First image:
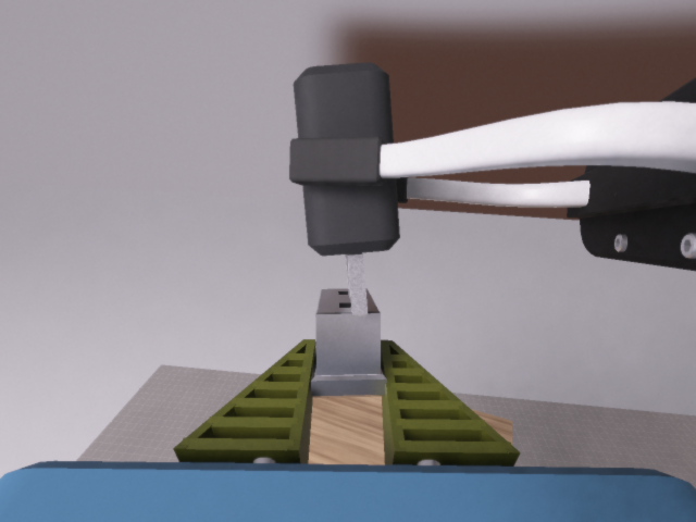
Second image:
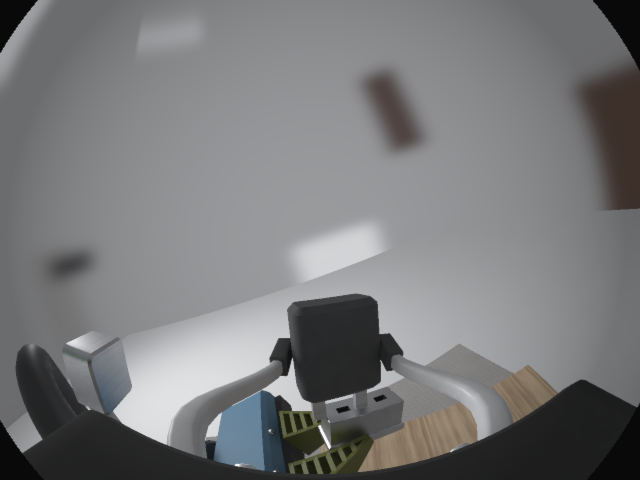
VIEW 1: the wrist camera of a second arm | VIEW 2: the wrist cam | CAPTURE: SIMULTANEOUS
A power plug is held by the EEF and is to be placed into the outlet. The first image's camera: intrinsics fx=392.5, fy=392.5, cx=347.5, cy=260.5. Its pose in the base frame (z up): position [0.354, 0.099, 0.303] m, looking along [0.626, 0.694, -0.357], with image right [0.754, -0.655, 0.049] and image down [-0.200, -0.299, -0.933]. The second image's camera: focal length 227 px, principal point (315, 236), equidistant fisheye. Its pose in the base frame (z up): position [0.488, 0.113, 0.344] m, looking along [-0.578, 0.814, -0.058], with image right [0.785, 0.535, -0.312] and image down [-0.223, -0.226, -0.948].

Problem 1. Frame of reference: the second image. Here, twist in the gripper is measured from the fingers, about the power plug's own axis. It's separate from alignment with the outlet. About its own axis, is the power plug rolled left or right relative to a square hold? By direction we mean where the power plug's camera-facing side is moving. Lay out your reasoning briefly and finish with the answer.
Across its tip, its midline runs from (313, 419) to (365, 405)
Square in the fingers, that would run from (312, 415) to (368, 409)
So it's rolled about 17° right
So: right

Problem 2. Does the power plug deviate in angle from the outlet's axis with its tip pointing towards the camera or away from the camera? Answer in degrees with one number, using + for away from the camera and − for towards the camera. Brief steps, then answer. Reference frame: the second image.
If it were straight, the power plug would be seen about 49° from end-on
It's seen about 52° from end-on
Its tail end leans 52 - 49 = 3° away from the camera, so its tip points towards the camera
So: -3

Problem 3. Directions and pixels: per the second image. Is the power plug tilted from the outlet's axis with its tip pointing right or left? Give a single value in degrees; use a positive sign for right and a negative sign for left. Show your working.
Tip at (340, 413)
50 mm back along its center line: (333, 325)
If it were straight, that would be at (337, 327)
The difference has a component of 4.8 px left
At about 2.24 px/mm, that's 4.8 / 2.24 = 2.1 mm
Its tail end leans asin(2.1 / 50) = 2° that way, so its tip points right
So: 2

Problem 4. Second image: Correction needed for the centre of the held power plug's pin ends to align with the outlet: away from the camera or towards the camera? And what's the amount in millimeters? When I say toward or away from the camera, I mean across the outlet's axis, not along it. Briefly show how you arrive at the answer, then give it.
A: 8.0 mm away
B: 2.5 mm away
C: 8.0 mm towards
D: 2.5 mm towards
The second image: tip at (340, 413), outlet at (362, 404)
The first image: tip at (357, 305), outlet at (345, 298)
Let g be the gap along the axis, d the offset away from the second image's camera, and s the offset to the right in the second image
s ≈ -11.3 mm
In the second image it looks -5.1 mm out along the axis: 0.78 g + 0.63 d + 0.03 s = -5.1
In the first image it looks 3.3 mm across the axis (right is positive): -0.93 d + 0.37 s = 3.3
Solving: g = 0.4 mm, d = -8.0 mm
So: A

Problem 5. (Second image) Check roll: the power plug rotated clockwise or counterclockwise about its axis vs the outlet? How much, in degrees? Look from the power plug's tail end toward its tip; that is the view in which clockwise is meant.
0°

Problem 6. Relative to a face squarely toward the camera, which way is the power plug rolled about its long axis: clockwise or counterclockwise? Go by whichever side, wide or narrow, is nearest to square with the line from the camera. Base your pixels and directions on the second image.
counterclockwise

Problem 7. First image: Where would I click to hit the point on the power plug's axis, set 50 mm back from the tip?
(343, 131)

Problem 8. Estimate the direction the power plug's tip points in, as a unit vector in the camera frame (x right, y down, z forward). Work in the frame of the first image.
[0.08, 0.99, 0.10]

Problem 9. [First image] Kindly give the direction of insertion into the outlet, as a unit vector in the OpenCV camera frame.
[0.01, 1.00, 0.09]

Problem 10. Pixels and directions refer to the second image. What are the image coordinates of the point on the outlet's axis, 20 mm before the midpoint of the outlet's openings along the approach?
(362, 375)

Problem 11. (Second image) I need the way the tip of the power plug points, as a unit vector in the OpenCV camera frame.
[0.09, 0.99, -0.13]

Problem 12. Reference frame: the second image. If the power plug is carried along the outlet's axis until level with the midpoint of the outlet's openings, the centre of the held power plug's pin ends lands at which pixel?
(340, 413)

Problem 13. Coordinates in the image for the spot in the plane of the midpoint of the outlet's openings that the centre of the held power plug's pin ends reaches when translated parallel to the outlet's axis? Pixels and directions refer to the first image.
(357, 306)
